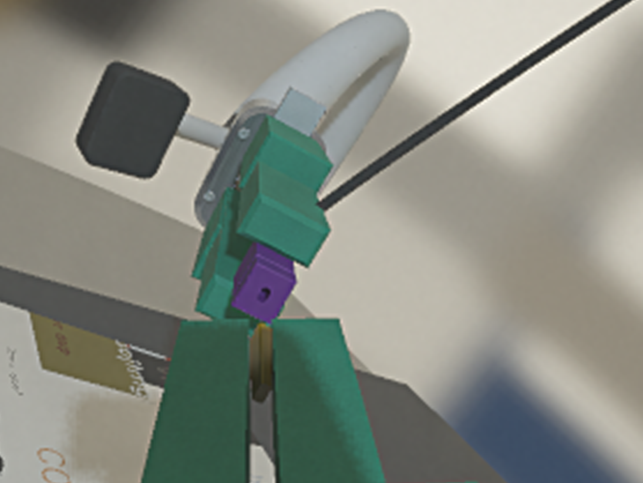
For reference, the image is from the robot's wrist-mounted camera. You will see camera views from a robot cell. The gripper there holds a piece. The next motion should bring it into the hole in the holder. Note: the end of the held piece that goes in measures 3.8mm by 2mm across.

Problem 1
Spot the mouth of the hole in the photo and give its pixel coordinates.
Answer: (264, 294)
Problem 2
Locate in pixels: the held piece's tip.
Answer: (259, 328)
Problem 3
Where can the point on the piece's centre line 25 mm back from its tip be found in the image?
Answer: (262, 391)
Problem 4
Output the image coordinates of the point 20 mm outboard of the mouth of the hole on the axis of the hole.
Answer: (265, 329)
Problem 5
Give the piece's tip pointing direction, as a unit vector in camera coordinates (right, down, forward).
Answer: [-0.04, -0.53, 0.85]
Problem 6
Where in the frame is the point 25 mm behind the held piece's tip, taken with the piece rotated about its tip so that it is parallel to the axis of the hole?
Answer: (260, 387)
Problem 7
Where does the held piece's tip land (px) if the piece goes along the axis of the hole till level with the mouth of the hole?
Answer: (259, 289)
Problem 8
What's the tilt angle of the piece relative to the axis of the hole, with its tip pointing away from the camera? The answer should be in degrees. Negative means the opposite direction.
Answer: -2
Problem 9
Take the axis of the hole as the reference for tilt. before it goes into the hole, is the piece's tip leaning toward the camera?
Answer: yes
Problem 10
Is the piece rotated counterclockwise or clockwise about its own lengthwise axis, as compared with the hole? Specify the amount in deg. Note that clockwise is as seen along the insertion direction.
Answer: Hard to tell from this view: probably between 30° clockwise and 10° counterclockwise. I'd look again from closer, or from another side.
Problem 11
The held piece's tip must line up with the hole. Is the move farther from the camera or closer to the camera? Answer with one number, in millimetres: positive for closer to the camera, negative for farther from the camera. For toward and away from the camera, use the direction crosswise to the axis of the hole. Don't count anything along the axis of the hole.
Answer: -1
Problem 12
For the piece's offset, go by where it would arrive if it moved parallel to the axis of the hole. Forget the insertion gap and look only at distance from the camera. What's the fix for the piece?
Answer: Move it away from the camera.
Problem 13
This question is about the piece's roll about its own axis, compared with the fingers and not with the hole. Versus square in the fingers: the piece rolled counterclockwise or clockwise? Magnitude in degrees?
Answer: Hard to tell from this view: somewhere between 38° clockwise and 2° counterclockwise. I'd look again from closer, or from another side.
